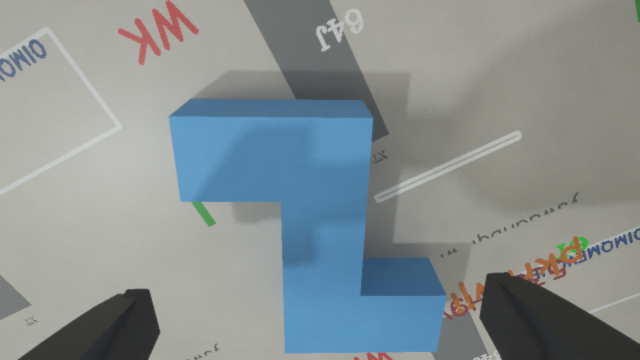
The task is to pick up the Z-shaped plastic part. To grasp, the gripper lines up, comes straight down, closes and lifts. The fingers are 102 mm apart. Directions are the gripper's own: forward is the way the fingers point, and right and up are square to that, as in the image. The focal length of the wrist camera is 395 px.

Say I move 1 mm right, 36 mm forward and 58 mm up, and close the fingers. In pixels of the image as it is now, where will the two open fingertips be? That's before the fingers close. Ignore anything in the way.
(163, 99) and (466, 88)

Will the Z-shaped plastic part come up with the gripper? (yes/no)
yes
